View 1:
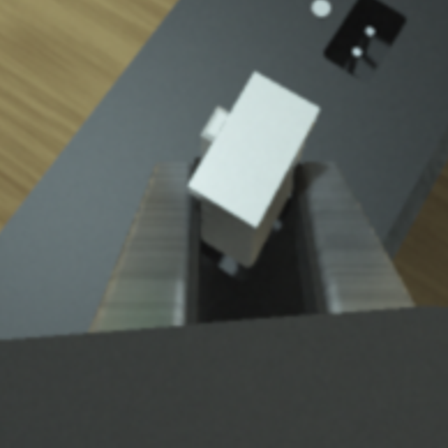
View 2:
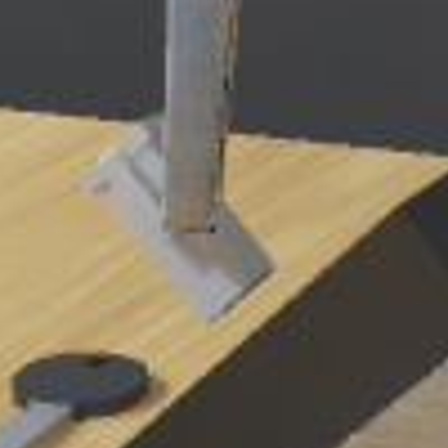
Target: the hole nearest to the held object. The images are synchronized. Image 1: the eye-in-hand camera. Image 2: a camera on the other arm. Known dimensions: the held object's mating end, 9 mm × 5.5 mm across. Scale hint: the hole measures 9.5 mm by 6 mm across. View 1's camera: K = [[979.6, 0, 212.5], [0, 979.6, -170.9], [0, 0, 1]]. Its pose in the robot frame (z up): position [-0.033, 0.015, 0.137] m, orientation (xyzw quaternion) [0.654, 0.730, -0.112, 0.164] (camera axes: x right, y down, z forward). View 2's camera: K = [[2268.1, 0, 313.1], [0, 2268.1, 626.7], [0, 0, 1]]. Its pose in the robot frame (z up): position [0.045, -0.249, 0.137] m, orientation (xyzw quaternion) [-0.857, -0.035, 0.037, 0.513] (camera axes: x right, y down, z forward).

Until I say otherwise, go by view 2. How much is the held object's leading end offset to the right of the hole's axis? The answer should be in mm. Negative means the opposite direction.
0
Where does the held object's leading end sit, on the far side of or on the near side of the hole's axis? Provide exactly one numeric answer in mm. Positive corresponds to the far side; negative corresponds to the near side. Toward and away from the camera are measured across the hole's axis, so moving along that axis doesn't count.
0
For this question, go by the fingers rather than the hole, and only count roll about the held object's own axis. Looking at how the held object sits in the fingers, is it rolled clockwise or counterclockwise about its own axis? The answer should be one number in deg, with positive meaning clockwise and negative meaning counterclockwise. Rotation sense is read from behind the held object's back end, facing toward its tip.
31
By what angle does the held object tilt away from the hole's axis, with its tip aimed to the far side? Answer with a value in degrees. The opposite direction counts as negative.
0
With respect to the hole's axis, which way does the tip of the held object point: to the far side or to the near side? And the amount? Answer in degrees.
0°
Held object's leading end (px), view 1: [247, 211]
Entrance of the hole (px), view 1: [245, 223]
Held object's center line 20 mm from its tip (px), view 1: [255, 150]
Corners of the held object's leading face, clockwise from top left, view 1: [245, 155], [294, 184], [249, 270], [199, 238]
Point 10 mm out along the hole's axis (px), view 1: [248, 198]
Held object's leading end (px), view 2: [242, 297]
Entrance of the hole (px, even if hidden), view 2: [271, 330]
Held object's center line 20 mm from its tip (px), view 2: [128, 154]
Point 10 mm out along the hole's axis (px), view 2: [213, 259]
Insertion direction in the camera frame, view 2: [0.63, 0.78, 0.07]
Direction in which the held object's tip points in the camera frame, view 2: [0.63, 0.78, 0.07]
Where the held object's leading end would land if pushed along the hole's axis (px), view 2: [270, 331]
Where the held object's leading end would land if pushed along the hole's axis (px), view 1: [246, 222]
